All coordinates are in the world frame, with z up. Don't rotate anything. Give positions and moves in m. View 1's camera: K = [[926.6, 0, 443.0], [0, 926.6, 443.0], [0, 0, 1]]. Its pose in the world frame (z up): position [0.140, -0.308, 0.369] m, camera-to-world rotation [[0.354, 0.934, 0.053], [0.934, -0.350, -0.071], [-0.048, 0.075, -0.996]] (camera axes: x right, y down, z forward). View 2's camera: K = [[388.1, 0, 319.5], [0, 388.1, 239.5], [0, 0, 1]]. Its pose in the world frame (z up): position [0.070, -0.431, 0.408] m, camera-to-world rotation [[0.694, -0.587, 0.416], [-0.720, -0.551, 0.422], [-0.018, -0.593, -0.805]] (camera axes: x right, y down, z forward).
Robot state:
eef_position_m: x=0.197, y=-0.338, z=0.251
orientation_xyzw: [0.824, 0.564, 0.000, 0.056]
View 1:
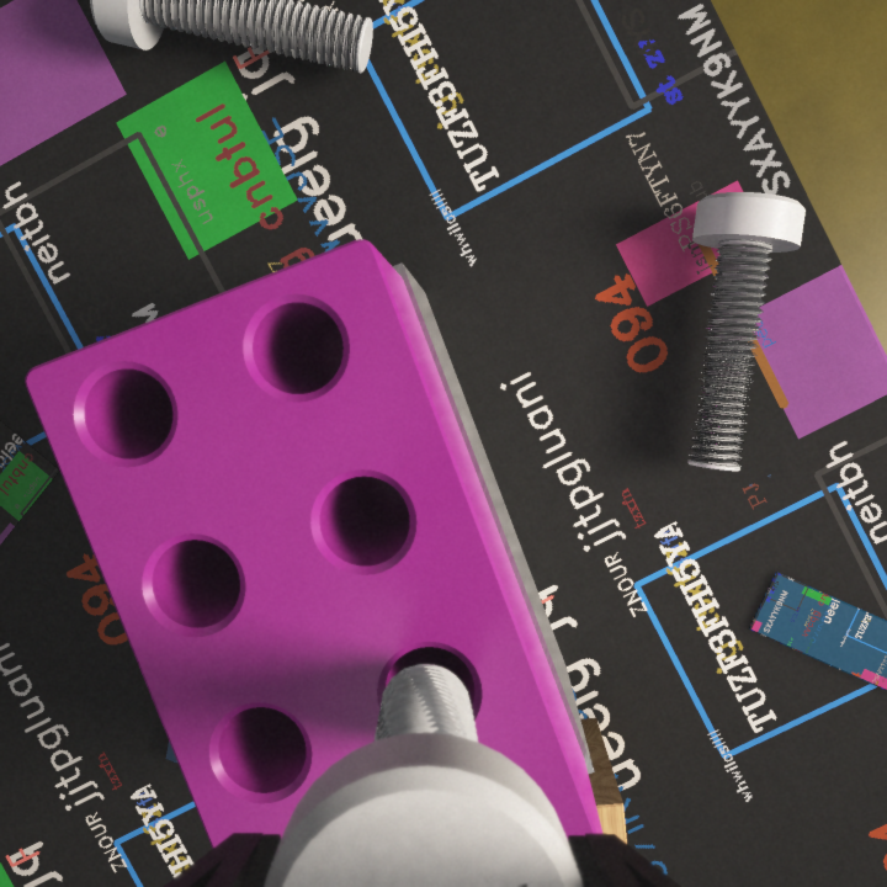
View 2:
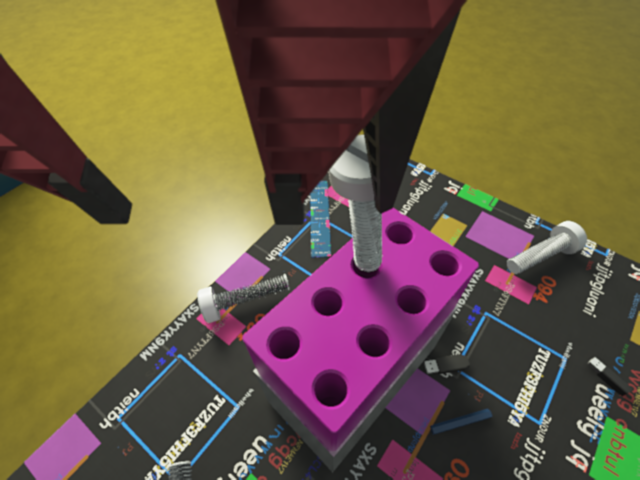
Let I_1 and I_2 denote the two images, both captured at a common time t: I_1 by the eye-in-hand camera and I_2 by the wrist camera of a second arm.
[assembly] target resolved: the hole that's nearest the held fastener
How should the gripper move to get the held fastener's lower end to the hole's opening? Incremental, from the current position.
x=-0.001, y=0.001, z=-0.006

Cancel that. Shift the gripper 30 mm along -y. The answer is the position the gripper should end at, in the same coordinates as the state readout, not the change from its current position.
x=0.197, y=-0.368, z=0.251
